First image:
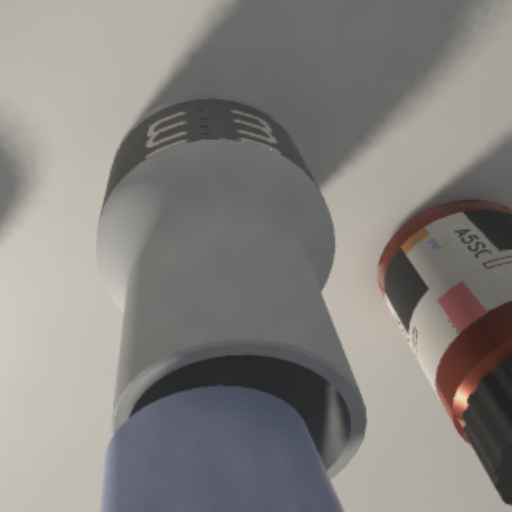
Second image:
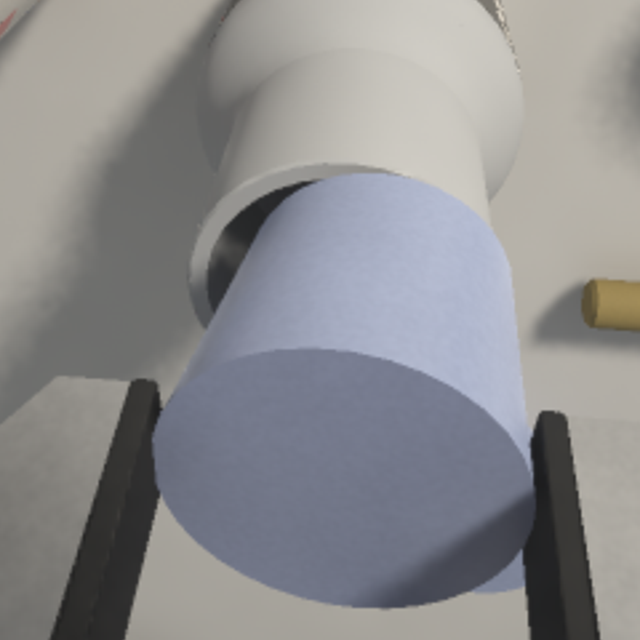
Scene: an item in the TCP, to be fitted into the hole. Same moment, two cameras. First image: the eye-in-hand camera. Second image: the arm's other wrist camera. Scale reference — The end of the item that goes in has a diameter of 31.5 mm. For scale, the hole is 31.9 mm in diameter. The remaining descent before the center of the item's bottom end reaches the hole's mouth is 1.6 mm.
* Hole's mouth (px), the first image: (237, 435)
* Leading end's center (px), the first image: (207, 459)
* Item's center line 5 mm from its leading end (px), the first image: (214, 495)
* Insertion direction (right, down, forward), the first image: [0.01, -0.44, 0.90]
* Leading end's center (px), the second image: (379, 283)
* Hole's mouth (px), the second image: (342, 293)
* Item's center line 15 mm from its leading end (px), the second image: (360, 380)
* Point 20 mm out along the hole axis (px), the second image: (329, 426)
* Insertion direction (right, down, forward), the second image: [0.05, -0.52, 0.85]
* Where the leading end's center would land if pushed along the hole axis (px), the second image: (379, 275)
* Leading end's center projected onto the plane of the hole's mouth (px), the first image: (207, 448)
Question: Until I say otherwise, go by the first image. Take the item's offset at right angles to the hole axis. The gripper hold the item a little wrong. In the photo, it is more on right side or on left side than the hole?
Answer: Left side
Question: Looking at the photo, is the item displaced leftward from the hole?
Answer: Yes
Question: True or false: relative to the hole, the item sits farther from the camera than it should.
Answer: True
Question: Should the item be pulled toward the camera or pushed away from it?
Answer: pulled
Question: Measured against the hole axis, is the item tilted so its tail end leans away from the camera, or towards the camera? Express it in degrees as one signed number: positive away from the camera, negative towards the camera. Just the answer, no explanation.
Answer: 0
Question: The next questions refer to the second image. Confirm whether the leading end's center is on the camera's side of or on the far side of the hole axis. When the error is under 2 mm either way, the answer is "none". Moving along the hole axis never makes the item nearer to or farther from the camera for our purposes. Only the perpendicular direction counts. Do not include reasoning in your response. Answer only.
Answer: Camera's side
